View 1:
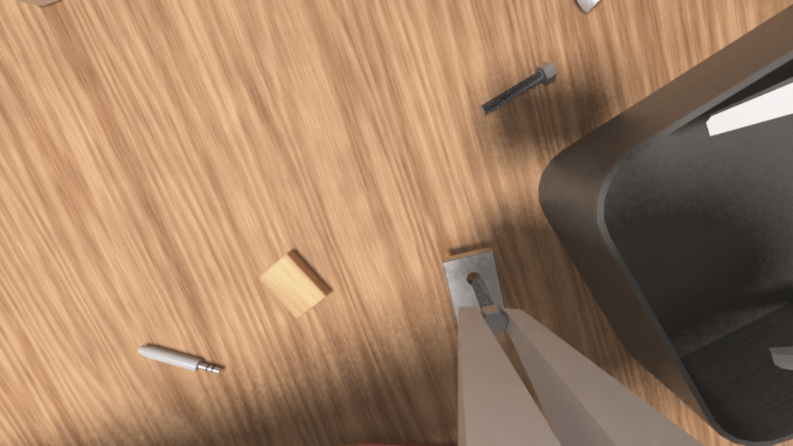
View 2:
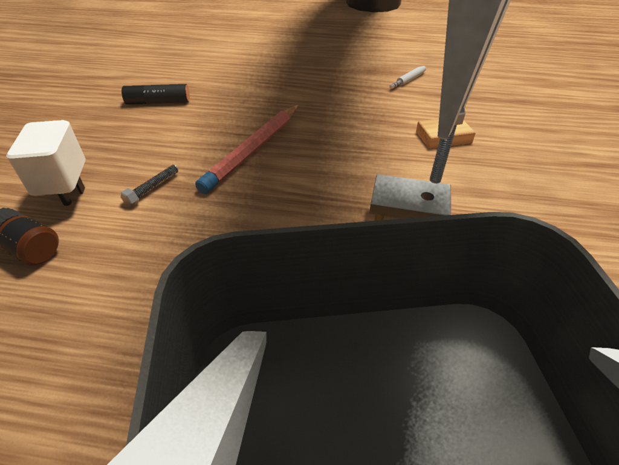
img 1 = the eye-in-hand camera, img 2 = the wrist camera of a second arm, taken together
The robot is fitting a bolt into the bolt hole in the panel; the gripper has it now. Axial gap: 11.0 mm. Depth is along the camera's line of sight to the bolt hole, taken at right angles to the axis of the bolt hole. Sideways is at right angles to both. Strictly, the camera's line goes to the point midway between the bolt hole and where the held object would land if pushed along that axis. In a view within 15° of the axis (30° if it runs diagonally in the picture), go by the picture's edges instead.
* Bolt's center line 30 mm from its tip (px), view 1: (490, 312)
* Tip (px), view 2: (435, 180)
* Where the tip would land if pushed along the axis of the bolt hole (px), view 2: (430, 197)

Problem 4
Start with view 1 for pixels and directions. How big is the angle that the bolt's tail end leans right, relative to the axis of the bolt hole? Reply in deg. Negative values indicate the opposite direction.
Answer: -2.2
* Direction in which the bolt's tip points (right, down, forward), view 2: [-0.02, 0.74, 0.68]

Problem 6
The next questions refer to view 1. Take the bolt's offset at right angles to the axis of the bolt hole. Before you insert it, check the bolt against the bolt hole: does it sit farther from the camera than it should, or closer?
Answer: Closer

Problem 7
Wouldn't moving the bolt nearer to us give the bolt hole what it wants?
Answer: No
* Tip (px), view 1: (477, 283)
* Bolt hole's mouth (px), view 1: (473, 278)
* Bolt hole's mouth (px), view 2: (427, 196)
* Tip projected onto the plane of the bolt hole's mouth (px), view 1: (473, 275)
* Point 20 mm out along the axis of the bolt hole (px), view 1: (481, 294)
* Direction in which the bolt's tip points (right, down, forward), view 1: [0.08, -0.20, 0.98]
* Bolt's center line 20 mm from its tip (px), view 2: (444, 146)
